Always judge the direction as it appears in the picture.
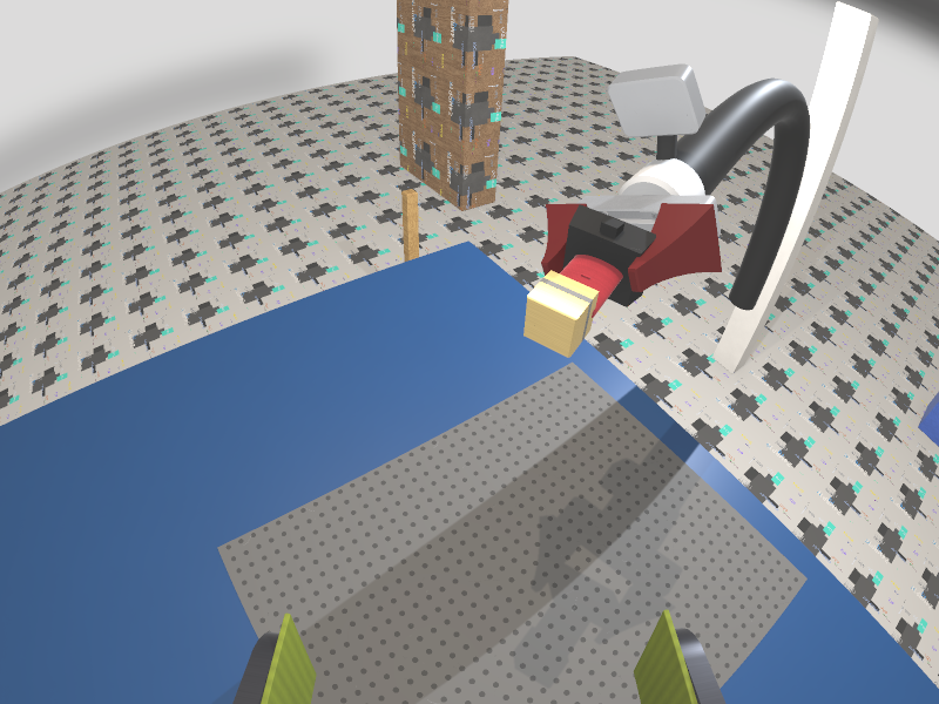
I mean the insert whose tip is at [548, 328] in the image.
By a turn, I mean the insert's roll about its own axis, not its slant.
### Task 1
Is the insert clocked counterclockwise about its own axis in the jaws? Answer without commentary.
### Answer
No
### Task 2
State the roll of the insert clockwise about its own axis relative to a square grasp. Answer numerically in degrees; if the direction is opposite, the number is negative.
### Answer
24
